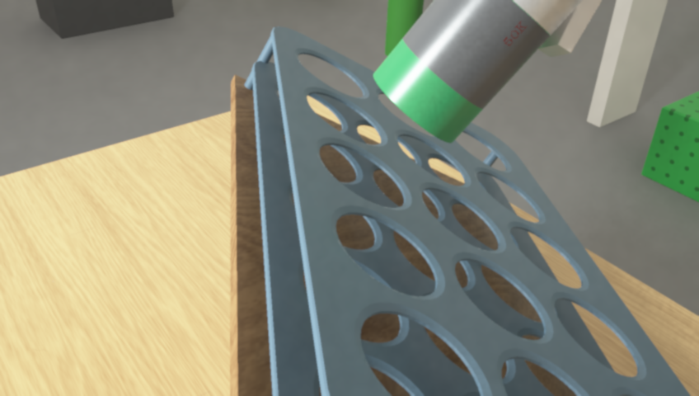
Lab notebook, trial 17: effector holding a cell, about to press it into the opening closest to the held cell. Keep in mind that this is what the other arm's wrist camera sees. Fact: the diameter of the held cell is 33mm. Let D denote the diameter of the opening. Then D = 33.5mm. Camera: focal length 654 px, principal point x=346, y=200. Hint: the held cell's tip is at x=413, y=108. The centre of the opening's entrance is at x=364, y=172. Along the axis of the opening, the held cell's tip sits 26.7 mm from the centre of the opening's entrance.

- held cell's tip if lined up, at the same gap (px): x=408, y=106
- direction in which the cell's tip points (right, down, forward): [-0.62, 0.71, 0.34]
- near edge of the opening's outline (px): x=353, y=188

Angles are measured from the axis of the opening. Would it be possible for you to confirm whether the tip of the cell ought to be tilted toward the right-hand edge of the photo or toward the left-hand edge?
It ought to be tilted toward the right-hand edge.

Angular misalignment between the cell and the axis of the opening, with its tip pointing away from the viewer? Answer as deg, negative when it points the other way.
-5
